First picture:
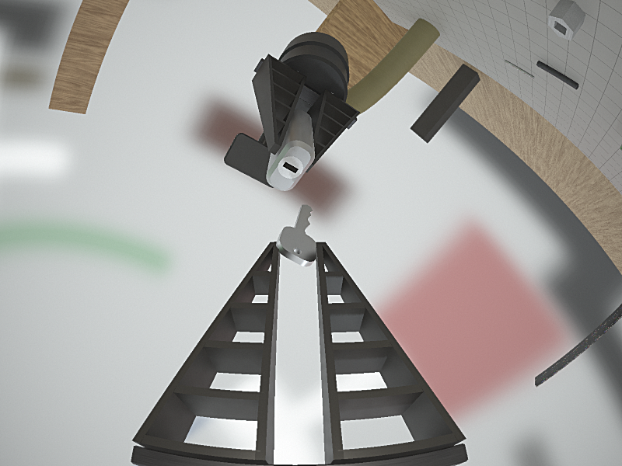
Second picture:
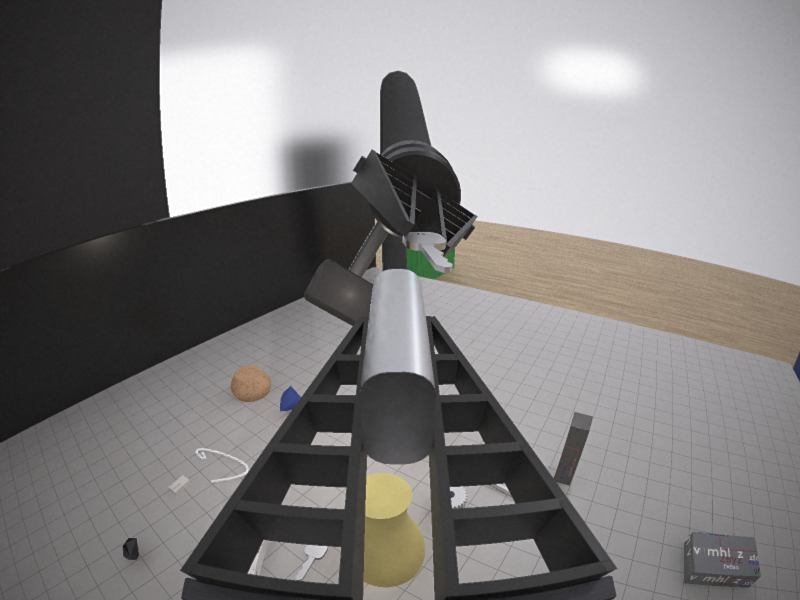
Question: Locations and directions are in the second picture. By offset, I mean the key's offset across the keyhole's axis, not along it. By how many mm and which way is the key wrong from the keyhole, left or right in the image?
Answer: 21.0 mm right
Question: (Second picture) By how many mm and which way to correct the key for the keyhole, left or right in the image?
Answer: 21.0 mm left
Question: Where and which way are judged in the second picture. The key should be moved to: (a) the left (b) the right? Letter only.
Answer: a
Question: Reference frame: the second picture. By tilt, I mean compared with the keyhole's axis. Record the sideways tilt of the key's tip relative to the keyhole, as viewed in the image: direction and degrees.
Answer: Right, 10°
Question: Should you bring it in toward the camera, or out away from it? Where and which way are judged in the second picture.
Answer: Out away from it
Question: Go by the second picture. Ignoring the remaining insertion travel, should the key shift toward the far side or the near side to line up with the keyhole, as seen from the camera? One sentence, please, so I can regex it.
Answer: It should shift toward the far side.
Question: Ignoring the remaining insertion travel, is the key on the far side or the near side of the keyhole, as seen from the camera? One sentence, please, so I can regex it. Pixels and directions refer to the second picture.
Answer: It is on the near side.
